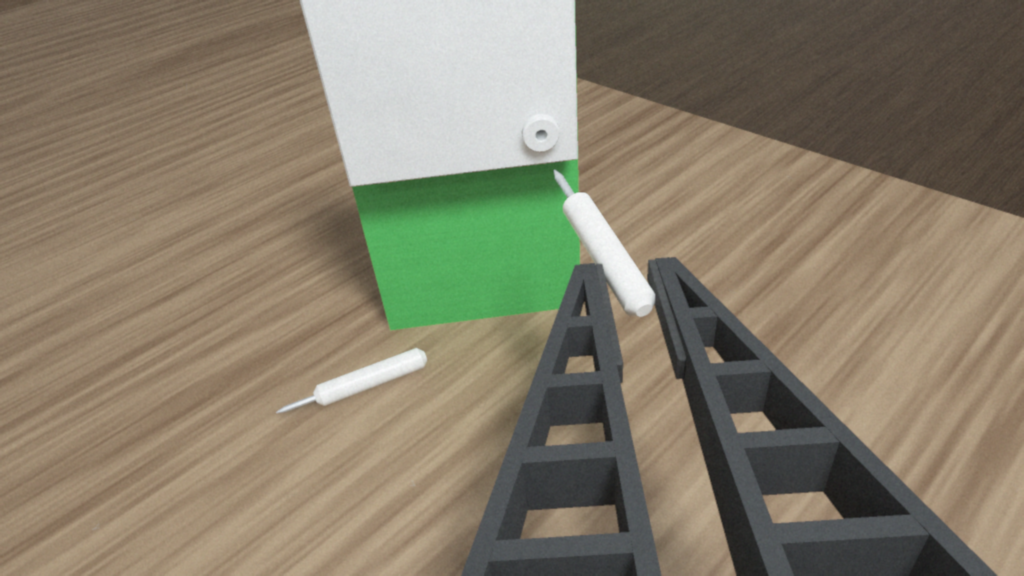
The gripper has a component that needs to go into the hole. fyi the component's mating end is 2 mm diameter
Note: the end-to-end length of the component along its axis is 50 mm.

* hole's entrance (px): (541, 135)
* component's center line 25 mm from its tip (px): (594, 232)
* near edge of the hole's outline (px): (539, 130)
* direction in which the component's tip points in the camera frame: [-0.33, -0.68, 0.65]
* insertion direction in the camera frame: [-0.10, -0.63, 0.77]
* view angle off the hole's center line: 28 degrees
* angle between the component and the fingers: 20 degrees
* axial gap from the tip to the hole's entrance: 19.7 mm
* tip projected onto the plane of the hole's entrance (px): (544, 134)

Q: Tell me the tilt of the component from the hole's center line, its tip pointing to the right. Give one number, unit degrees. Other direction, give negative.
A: -11

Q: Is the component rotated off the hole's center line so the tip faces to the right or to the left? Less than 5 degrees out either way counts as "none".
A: left

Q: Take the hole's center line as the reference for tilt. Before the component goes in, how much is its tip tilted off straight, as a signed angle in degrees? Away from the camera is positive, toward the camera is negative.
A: -10°

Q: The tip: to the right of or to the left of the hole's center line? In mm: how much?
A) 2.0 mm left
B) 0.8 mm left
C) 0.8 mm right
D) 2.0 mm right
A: C

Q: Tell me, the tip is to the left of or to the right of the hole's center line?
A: right
